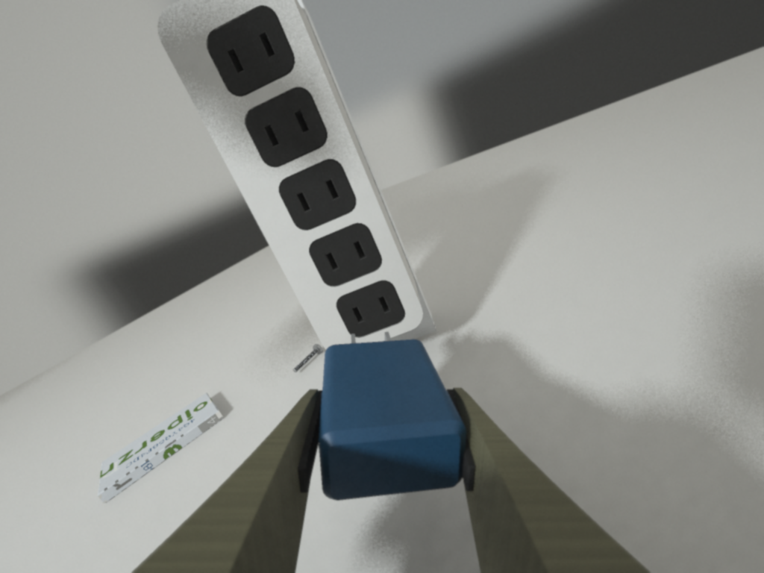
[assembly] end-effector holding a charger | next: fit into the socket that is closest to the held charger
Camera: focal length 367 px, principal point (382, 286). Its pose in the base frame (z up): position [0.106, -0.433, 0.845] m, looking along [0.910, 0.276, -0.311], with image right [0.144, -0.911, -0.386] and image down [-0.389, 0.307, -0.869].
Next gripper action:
Swing the charger's back end 7 degrees left and 3 degrees away from the camera, pivoting on its tip. Roll it 22 degrees counterclockwise, as seen from its back end. Move the charger 0.5 mm left and 1.2 mm toward the camera. Then push it straight in.

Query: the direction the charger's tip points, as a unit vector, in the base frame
[0.96, 0.28, 0.00]

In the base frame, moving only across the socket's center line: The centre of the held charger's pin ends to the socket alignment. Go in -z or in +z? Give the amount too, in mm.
+z, 1.3 mm

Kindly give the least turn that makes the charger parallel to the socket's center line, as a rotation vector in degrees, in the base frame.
[0, 0, -7]
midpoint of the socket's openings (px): (370, 309)
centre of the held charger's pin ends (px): (369, 340)
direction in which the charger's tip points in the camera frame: [-0.12, -0.29, 0.95]
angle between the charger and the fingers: 7 degrees
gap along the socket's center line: 26.0 mm
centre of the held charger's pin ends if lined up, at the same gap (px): (368, 337)
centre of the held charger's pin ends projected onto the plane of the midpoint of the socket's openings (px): (371, 312)
